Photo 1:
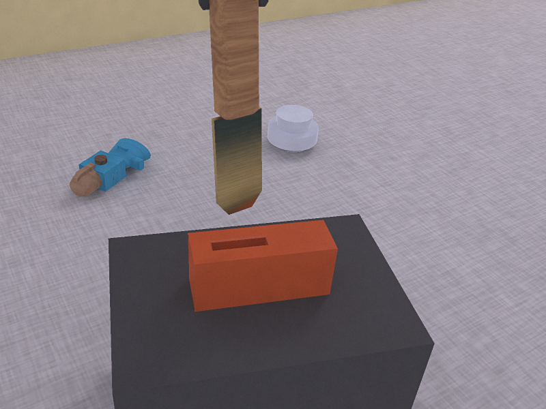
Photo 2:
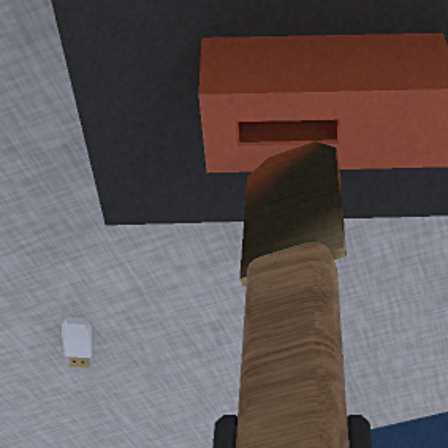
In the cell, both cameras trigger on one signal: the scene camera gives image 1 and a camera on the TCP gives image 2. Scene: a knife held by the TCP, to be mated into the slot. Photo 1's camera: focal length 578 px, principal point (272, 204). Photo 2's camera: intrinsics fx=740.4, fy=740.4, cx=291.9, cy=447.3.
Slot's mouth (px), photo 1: (239, 242)
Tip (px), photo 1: (239, 210)
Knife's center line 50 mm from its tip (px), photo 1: (237, 117)
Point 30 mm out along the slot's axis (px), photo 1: (242, 194)
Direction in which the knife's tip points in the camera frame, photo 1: [-0.01, 0.84, 0.55]
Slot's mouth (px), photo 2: (288, 132)
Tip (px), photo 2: (292, 151)
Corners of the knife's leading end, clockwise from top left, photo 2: (268, 157), (315, 141), (316, 145), (269, 161)
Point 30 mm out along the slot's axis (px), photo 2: (293, 195)
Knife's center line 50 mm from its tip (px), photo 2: (292, 262)
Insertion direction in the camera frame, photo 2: [-0.05, -0.80, 0.59]
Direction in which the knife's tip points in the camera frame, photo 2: [0.00, -0.76, 0.65]
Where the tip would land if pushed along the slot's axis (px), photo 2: (289, 117)
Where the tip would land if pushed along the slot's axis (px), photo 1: (238, 236)
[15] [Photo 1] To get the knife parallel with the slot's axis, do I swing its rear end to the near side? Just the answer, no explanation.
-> Yes
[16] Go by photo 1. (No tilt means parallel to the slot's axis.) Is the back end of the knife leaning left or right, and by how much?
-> Left, 4°
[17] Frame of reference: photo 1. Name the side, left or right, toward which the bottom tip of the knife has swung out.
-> right
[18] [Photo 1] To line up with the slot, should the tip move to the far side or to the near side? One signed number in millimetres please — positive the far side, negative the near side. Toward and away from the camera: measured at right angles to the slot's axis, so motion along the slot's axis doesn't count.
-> -4.6
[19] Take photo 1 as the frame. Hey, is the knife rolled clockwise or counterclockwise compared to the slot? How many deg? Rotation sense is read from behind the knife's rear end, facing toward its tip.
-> Counterclockwise, 20°
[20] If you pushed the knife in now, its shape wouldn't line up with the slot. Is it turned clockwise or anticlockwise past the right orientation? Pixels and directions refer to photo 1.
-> It's turned anticlockwise past it.
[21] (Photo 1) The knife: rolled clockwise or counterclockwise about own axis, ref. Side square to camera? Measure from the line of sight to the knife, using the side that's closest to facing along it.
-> Counterclockwise
